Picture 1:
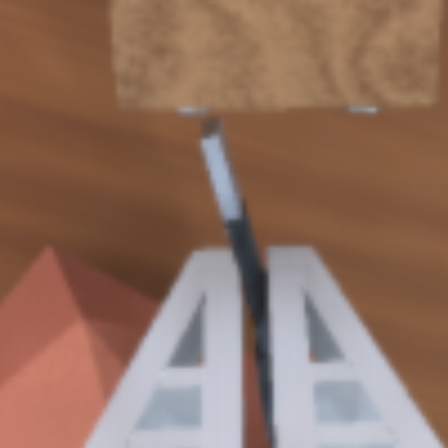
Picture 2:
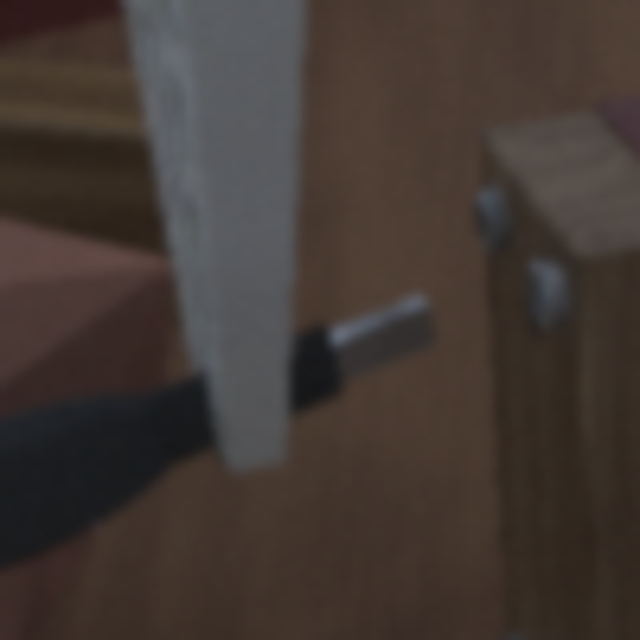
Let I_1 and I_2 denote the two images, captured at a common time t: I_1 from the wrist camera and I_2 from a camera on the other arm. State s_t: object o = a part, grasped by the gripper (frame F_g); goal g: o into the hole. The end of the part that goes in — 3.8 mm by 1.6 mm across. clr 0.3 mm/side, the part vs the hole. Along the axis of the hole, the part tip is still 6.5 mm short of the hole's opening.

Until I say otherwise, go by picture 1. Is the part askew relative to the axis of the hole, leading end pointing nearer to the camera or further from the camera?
Nearer

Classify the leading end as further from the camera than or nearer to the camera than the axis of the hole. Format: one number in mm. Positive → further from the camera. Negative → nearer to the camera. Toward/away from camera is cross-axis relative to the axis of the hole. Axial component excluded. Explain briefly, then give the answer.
Picture 1: leading end at (210, 127), hole at (288, 65)
Picture 2: leading end at (428, 320), hole at (533, 309)
Let g be the gap along the axis, d the offset away from picture 1's camera, and s the offset to the right in picture 1
s ≈ -6.9 mm
In picture 1 it looks 5.1 mm out along the axis: 0.94 g - 0.34 d - 0.01 s = 5.1
In picture 2 it looks -0.7 mm across the axis (down is positive): 0.86 d + 0.52 s = -0.7
Solving: g = 6.6 mm, d = 3.4 mm
Answer: 3.4

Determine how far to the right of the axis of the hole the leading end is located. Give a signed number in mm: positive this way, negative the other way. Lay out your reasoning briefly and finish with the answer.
Leading end at (210, 127), hole at (288, 65)
Gap along the axis ≈ 6.5 mm
Pushed straight in, it lands at (206, 54)
Its miss has a component of 81.3 px to the left
Scale that way ≈ 11.84 px/mm
Offset = 81.3 / 11.84 = 6.9 mm
Answer: -6.9
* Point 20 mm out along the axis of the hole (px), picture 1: (292, 279)
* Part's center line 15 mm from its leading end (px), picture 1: (249, 267)
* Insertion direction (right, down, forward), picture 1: [-0.03, -0.81, -0.59]
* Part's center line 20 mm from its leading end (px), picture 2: (198, 414)
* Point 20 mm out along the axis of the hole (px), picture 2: (279, 357)
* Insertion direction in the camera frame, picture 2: [0.93, -0.18, 0.32]
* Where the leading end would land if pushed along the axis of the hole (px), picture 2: (507, 305)
